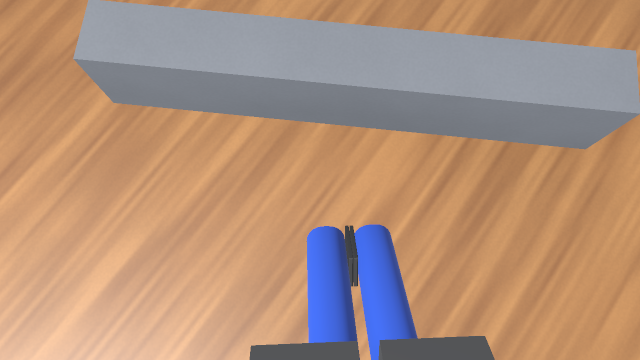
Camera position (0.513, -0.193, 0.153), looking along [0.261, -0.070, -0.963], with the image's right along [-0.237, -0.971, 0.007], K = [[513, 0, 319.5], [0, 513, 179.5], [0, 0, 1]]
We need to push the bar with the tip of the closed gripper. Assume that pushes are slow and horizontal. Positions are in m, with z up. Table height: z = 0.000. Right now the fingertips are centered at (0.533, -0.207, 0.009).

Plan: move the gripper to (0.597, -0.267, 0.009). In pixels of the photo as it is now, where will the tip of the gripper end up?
(478, 4)

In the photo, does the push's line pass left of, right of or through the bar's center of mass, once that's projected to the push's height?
Right of it

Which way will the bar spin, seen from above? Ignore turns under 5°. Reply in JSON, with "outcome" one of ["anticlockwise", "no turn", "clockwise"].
{"outcome": "anticlockwise"}
